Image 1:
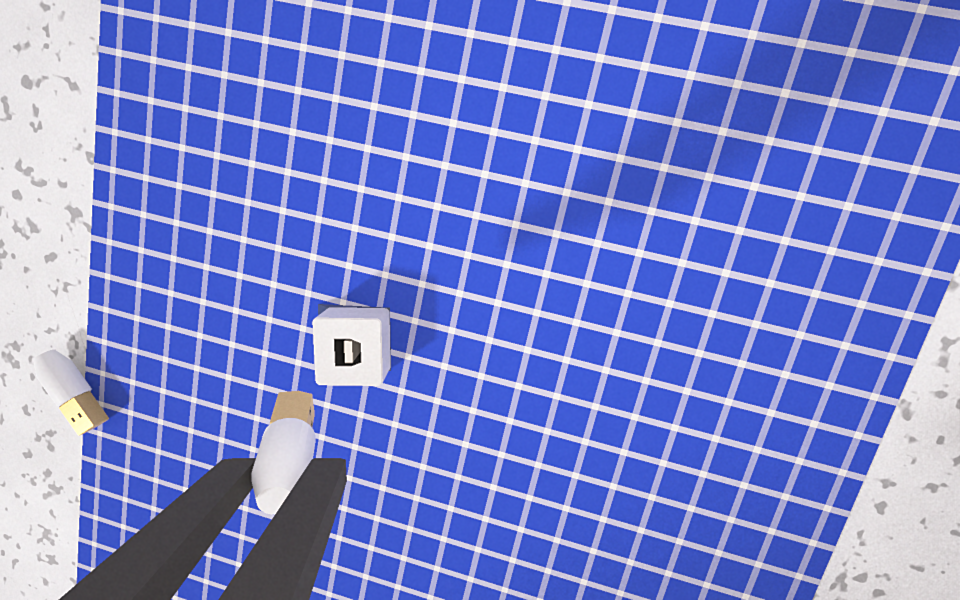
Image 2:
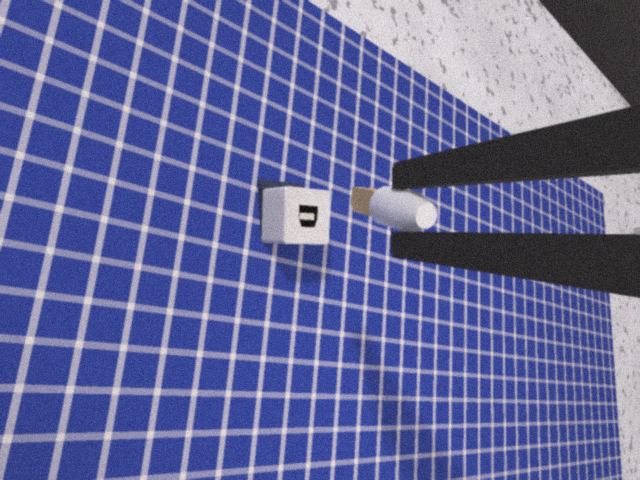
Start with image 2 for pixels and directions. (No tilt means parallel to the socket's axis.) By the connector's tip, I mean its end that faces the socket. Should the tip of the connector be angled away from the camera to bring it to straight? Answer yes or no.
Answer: no

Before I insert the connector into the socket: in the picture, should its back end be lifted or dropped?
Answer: Lifted

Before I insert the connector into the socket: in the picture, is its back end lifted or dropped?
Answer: Dropped

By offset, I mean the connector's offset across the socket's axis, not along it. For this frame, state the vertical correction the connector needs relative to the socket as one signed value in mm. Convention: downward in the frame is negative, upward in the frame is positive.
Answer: -4.7 mm

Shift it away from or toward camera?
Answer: Away
